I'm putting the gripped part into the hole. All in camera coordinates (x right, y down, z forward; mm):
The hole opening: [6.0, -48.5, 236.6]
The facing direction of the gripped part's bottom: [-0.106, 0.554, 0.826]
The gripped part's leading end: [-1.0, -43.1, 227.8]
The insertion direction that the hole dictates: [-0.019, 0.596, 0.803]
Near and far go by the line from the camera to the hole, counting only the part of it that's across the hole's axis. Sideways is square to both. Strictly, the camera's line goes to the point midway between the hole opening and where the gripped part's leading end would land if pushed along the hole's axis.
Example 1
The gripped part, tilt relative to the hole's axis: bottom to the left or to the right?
Left
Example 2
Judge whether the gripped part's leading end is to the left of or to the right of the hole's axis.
Left
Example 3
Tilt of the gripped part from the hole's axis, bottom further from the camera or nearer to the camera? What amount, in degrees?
Further, 3°
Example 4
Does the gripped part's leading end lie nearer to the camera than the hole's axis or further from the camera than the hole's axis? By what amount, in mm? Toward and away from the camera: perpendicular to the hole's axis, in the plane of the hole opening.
Nearer, 10 mm
